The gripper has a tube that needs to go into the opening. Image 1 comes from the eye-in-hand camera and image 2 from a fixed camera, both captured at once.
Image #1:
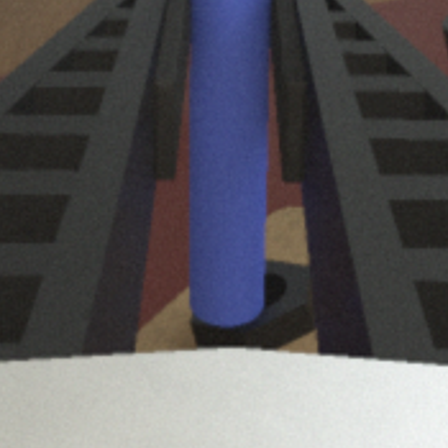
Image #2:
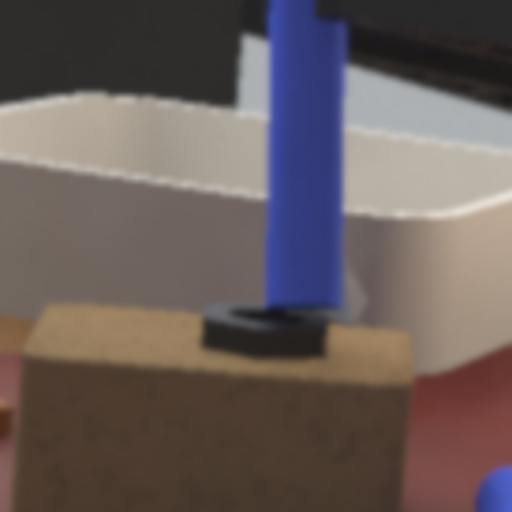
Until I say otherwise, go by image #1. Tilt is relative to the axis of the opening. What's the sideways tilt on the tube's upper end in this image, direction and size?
Right, 14°
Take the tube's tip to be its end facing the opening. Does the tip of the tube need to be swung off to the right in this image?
Yes.
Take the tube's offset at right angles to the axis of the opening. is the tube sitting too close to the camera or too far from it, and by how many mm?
too close to the camera, 3 mm
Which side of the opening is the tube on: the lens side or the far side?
the lens side
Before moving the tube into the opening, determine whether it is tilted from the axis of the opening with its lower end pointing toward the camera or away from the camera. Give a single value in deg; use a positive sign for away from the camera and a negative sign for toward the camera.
+9
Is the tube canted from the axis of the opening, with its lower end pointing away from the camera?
Yes
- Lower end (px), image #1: (226, 301)
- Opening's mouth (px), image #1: (251, 293)
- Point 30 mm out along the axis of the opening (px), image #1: (202, 117)
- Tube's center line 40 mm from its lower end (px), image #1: (229, 61)
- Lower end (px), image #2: (303, 307)
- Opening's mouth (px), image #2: (266, 315)
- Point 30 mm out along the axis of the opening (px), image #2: (283, 117)
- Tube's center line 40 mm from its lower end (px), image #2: (307, 43)
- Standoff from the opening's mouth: 2 mm
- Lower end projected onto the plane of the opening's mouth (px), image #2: (302, 319)
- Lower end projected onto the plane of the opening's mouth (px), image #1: (229, 312)
